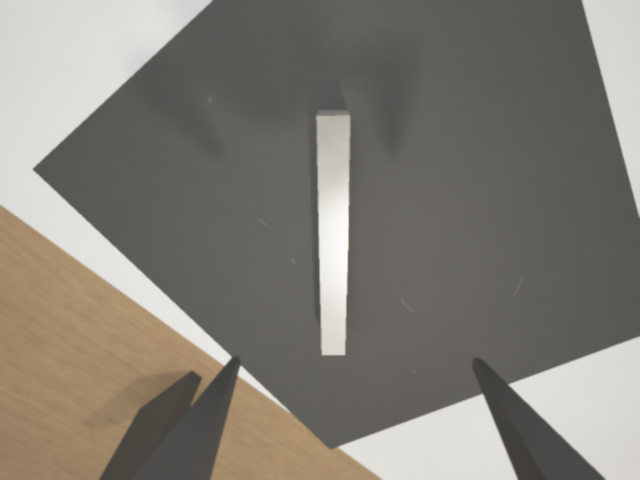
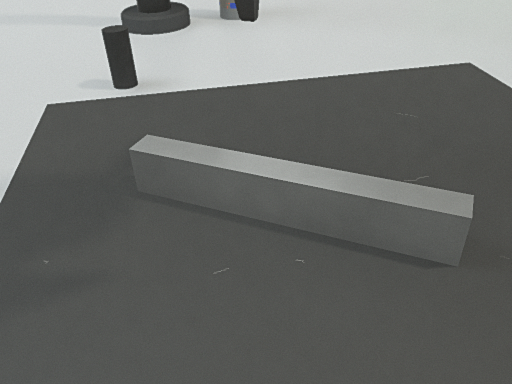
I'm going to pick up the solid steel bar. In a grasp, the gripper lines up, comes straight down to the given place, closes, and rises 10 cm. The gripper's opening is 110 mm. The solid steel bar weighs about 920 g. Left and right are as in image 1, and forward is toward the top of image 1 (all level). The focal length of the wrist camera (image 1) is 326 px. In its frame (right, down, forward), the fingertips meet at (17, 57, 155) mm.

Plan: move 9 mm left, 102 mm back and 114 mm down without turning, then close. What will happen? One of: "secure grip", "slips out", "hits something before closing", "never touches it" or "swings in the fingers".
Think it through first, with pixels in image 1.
Open fingertips: (273, 342) and (392, 343)
Their height above the table: 9 mm
Way in: clear.
Between the pads: nothing. They close 5 mm to the side of it.
Answer: never touches it
